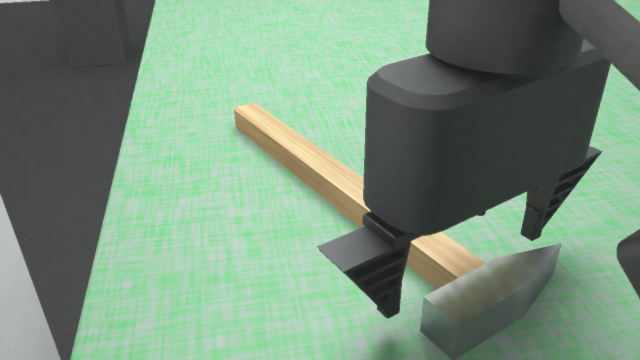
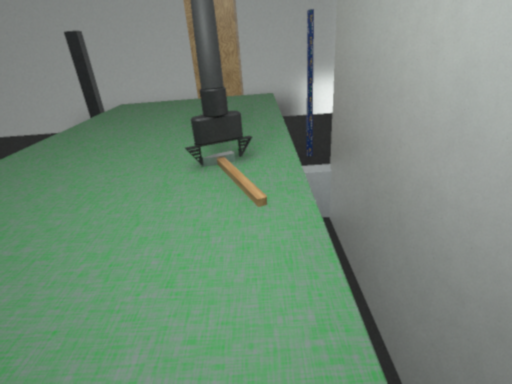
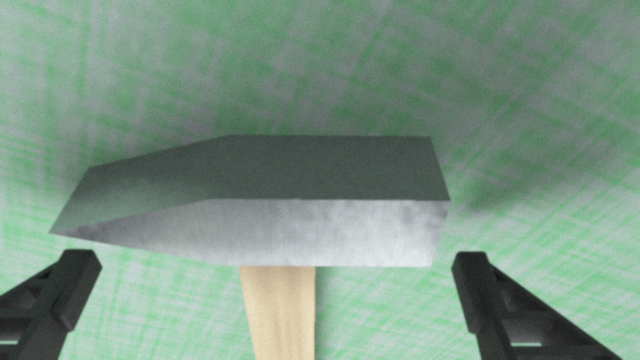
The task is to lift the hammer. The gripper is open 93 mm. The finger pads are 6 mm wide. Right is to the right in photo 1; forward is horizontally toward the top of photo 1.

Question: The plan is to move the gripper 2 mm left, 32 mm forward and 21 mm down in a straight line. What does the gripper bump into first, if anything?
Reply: The table
